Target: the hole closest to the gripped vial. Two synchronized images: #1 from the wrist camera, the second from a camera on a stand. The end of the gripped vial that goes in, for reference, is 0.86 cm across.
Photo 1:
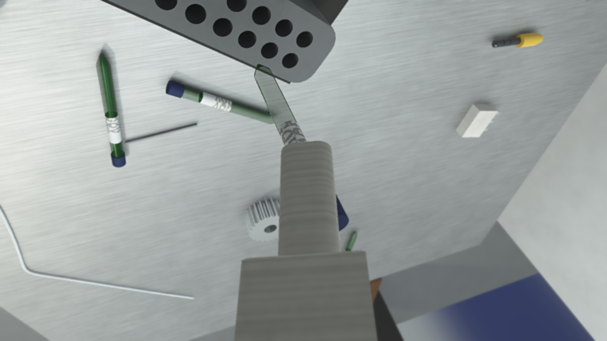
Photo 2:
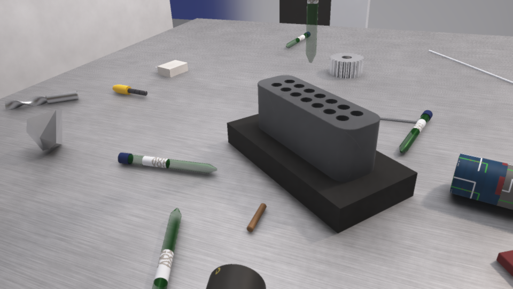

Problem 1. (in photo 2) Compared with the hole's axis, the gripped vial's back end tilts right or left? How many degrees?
Left, 0.1°
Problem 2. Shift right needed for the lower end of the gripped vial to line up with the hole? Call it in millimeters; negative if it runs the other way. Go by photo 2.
0
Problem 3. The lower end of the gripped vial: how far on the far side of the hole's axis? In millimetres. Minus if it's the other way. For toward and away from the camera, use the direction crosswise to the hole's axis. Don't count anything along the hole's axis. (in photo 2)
0
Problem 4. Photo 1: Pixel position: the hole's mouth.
(247, 39)
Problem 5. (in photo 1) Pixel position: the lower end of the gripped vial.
(258, 65)
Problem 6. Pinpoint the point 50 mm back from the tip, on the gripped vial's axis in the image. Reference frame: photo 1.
(290, 132)
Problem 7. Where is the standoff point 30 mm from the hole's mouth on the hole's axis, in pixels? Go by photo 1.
(261, 70)
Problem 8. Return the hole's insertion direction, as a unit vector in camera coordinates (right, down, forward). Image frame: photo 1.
[-0.32, -0.71, 0.63]
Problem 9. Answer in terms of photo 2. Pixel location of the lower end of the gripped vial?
(310, 62)
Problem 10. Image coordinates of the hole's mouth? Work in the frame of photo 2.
(309, 90)
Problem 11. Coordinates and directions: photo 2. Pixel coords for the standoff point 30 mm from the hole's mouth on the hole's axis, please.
(310, 57)
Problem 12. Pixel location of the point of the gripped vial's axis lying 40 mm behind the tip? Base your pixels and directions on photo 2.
(312, 13)
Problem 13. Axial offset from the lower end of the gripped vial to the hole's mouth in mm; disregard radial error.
25 mm
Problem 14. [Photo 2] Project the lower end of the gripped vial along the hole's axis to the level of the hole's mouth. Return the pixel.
(309, 90)
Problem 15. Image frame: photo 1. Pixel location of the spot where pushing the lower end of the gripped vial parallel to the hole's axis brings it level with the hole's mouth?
(246, 40)
